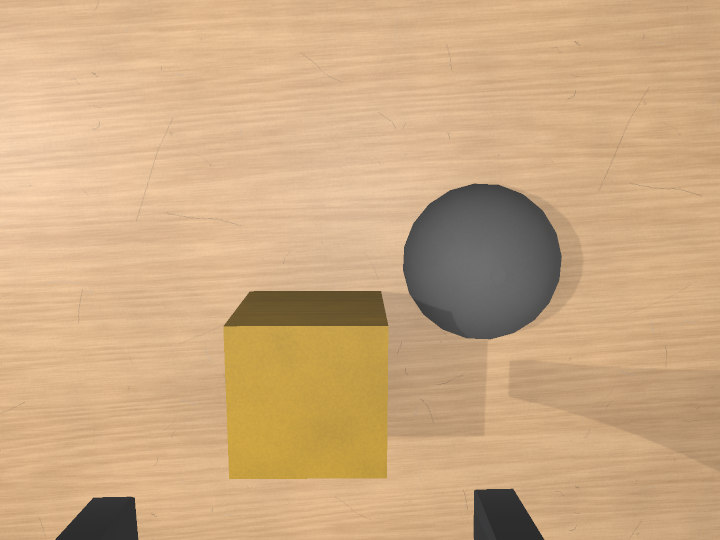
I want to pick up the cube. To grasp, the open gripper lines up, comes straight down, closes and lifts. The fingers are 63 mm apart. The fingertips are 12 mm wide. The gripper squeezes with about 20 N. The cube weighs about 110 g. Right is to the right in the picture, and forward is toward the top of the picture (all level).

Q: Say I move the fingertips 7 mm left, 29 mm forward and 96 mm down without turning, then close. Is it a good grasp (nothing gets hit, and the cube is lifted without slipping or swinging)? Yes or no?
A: No

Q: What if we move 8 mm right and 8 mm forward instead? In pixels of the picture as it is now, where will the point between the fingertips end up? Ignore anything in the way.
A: [345, 476]

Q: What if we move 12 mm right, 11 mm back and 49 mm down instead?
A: [363, 450]
